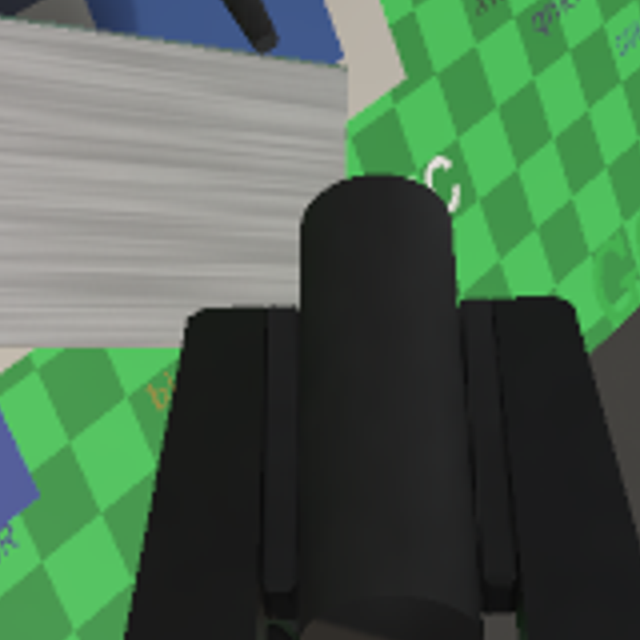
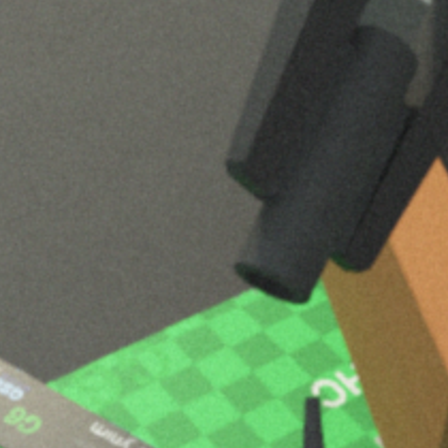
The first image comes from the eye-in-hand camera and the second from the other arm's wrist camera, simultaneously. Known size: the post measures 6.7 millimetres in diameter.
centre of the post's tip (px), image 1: (266, 43)
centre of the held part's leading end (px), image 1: (376, 226)
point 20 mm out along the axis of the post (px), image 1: (382, 251)
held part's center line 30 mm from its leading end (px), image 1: (388, 566)
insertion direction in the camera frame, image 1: [-0.40, -0.78, 0.48]
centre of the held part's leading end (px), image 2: (270, 286)
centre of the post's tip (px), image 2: (312, 397)
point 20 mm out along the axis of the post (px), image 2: (307, 243)
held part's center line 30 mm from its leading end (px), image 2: (362, 89)
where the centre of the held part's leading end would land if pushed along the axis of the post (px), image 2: (273, 399)
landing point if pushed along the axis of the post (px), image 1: (292, 76)
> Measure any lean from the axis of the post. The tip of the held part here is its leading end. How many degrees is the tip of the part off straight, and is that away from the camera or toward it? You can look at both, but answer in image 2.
8°, toward the camera
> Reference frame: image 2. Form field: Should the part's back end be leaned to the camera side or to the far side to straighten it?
The back end should be leaned 8° to the camera side.
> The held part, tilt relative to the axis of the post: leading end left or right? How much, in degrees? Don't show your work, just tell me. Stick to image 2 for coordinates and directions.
left, 26°
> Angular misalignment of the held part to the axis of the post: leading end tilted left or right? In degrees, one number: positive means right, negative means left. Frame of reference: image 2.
-26
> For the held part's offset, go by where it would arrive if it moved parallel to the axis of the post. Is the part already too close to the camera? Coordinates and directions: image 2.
No
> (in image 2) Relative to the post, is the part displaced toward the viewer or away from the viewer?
Away from the viewer
